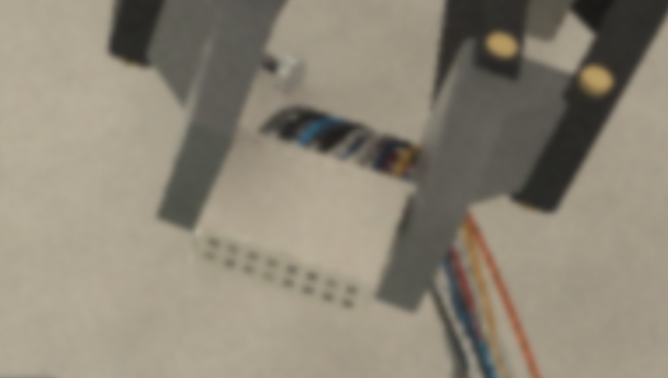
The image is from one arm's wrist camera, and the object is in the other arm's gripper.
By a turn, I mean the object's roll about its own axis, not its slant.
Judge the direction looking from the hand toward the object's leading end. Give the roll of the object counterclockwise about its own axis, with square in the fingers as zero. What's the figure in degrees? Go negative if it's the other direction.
-5
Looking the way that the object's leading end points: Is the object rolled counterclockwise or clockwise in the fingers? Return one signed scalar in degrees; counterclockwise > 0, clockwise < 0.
-5
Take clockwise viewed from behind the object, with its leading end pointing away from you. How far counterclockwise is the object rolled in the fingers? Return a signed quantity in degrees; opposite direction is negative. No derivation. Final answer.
-5
